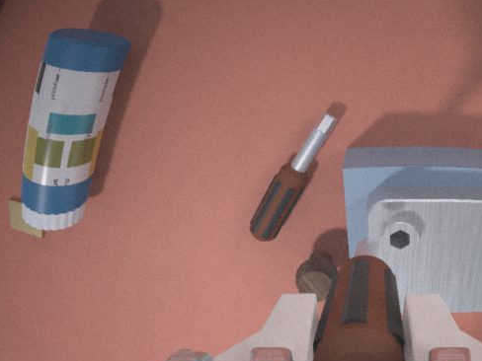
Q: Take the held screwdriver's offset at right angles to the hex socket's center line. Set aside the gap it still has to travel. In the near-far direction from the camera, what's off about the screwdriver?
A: It's too near the camera.
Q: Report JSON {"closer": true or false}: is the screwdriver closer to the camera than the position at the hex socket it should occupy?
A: {"closer": true}
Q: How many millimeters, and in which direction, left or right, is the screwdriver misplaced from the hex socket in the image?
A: 13.6 mm, left
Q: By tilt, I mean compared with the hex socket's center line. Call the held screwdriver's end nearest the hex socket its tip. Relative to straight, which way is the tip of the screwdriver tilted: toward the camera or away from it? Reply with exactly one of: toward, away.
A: away
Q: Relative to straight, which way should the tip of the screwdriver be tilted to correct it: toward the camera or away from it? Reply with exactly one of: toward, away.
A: toward
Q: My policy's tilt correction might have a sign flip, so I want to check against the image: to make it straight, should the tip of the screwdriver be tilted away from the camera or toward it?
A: The tip should be tilted toward the camera.
